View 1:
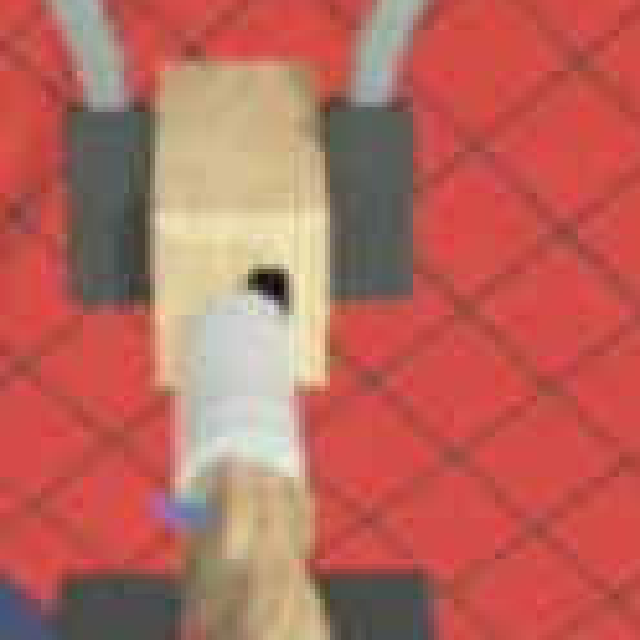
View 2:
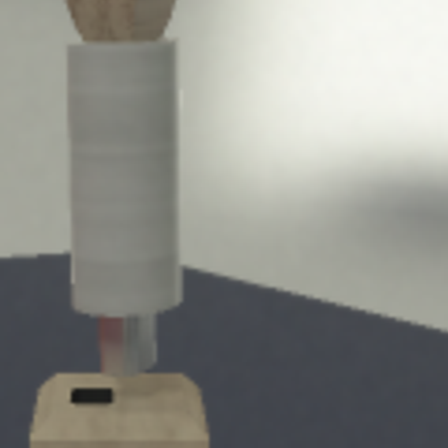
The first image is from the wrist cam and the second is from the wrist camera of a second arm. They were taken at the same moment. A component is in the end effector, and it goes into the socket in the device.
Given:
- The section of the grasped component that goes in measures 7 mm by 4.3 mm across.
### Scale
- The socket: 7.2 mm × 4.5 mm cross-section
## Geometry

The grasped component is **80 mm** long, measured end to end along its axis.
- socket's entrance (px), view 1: (268, 296)
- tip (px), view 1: (231, 314)
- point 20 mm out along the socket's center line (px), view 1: (272, 398)
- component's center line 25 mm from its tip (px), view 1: (236, 441)
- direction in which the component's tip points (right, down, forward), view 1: [0.01, -0.51, 0.86]
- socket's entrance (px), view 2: (92, 396)
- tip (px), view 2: (128, 368)
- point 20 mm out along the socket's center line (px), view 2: (91, 205)
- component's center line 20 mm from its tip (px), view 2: (125, 178)
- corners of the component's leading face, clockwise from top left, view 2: (95, 375), (123, 359), (160, 362), (133, 379)
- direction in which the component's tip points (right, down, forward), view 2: [0.02, 0.97, 0.25]
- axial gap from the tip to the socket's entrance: 2.8 mm
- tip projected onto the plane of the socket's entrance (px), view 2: (128, 395)
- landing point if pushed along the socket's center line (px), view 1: (231, 301)
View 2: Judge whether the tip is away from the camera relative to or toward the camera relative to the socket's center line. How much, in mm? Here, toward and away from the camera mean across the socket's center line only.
away, 0.4 mm
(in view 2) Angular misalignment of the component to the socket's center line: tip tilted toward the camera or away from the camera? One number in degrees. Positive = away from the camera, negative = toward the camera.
1
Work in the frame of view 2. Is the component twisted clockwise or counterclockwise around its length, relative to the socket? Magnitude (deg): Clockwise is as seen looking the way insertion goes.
clockwise, 24°
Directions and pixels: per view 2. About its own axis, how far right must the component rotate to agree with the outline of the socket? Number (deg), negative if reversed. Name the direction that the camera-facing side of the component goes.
24
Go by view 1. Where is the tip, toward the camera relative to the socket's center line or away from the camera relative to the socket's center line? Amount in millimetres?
away, 0.4 mm
